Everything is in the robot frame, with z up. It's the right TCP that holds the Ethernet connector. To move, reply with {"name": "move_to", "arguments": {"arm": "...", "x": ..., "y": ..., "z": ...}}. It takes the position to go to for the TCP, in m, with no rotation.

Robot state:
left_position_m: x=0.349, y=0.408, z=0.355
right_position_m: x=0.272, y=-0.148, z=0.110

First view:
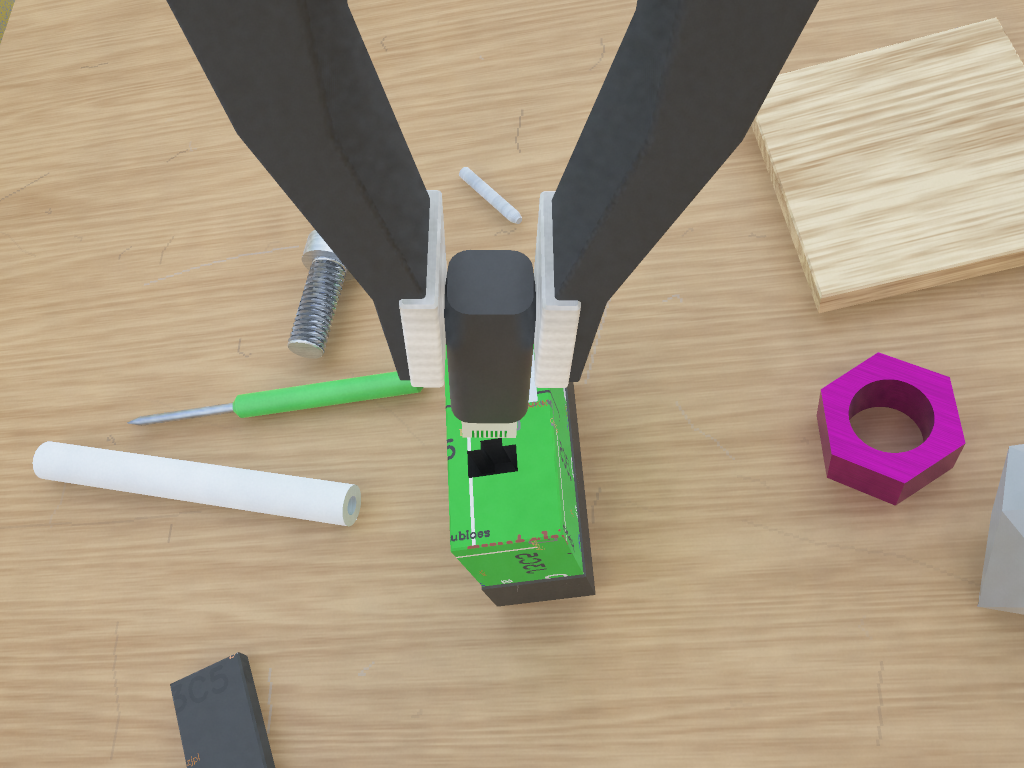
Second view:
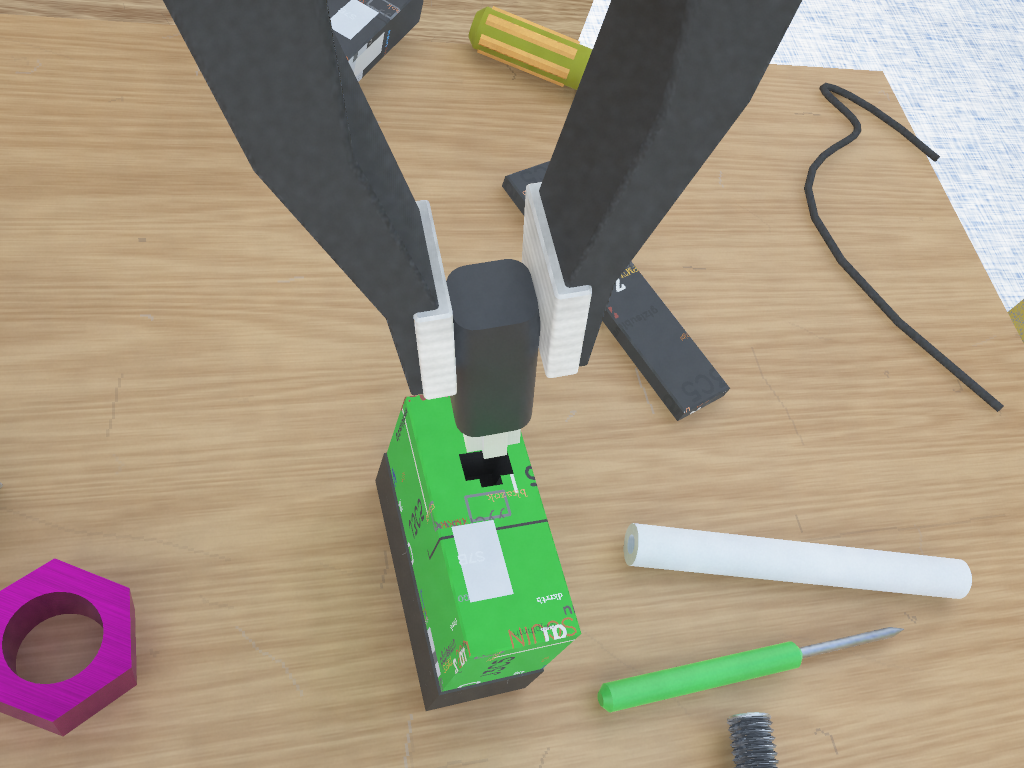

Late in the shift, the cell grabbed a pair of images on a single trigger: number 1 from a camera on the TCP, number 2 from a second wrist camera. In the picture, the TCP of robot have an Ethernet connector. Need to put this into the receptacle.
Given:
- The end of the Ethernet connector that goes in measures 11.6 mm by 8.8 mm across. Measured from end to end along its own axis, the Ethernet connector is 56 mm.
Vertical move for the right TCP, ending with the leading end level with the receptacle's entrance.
{"name": "move_to", "arguments": {"arm": "right", "x": 0.272, "y": -0.148, "z": 0.092}}
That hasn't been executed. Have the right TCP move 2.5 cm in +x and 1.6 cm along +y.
{"name": "move_to", "arguments": {"arm": "right", "x": 0.297, "y": -0.132, "z": 0.110}}
